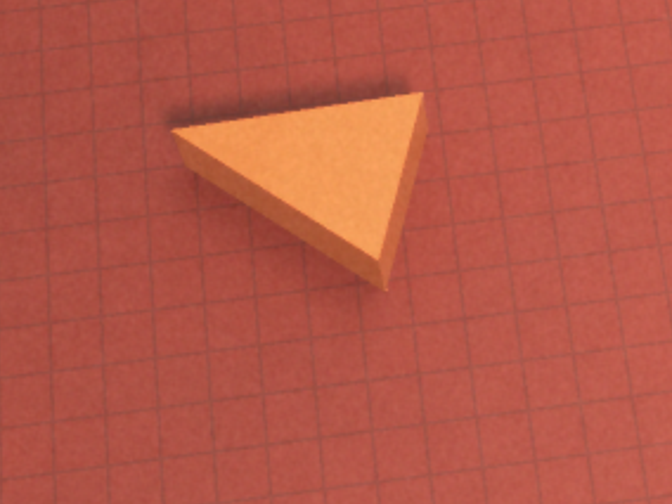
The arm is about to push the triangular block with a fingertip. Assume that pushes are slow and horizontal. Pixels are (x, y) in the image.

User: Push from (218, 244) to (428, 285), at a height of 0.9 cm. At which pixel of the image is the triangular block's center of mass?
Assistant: (328, 177)

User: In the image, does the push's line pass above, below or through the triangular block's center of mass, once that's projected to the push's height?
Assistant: Below it

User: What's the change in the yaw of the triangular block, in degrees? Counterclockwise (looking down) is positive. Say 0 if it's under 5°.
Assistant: 14
